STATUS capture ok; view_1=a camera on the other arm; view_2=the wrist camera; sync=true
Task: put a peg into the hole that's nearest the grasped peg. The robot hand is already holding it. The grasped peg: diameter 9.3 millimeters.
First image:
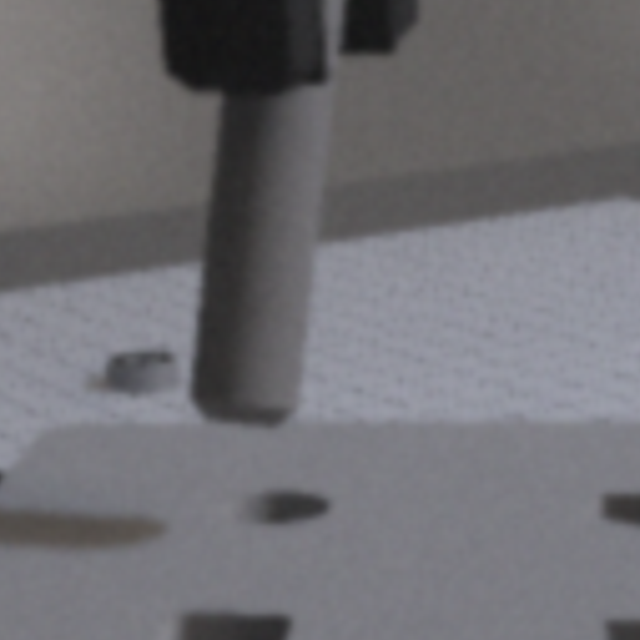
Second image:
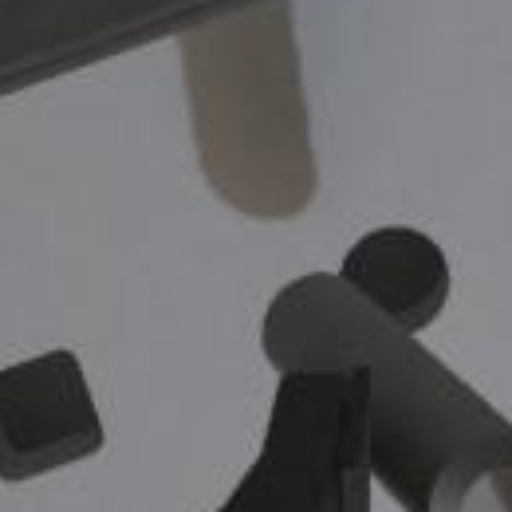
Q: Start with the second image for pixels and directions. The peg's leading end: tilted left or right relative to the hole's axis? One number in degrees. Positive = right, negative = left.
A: -16

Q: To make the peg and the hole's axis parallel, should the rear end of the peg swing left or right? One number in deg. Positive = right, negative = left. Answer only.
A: -16

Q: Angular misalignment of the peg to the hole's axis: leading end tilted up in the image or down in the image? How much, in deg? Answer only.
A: Up, 1 degree

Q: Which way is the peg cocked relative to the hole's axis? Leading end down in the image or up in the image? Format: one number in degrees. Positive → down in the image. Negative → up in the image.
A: -1

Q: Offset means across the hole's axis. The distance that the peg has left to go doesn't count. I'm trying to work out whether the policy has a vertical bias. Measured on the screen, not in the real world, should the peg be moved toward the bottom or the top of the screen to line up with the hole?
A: Top

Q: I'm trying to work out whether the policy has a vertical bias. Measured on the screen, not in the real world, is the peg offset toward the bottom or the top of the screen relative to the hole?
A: Bottom

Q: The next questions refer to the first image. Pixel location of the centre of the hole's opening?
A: (275, 507)

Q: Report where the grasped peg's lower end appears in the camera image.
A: (241, 423)

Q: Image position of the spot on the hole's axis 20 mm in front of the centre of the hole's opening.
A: (267, 284)

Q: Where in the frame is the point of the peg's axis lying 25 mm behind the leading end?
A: (273, 128)

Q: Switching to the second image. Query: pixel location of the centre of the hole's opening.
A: (394, 281)

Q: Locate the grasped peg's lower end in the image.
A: (310, 323)

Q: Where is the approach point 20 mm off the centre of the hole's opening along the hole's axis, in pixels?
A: (404, 347)

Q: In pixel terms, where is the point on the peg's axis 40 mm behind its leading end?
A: (479, 488)

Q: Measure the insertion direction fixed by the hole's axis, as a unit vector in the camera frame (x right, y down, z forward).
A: [-0.09, -0.01, 1.00]

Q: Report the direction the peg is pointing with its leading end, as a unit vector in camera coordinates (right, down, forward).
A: [-0.37, -0.03, 0.93]

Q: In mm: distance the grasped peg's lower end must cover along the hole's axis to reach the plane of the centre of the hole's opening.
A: 10 mm

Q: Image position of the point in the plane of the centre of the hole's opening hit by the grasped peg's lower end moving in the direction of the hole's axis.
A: (309, 292)

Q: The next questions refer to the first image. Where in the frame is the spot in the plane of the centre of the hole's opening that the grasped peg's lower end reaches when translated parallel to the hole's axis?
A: (245, 532)
